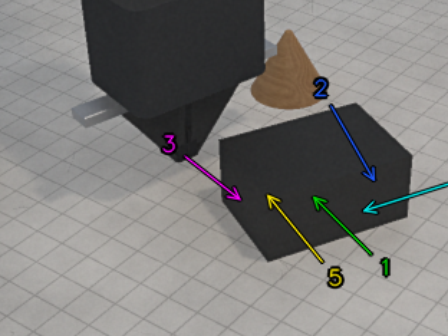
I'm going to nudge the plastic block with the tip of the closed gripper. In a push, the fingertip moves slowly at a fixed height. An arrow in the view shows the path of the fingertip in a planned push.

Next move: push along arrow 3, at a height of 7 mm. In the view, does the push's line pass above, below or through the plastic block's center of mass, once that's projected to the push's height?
Below it

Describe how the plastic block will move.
It slides, and turns counterclockwise by about 15° (seen from above).
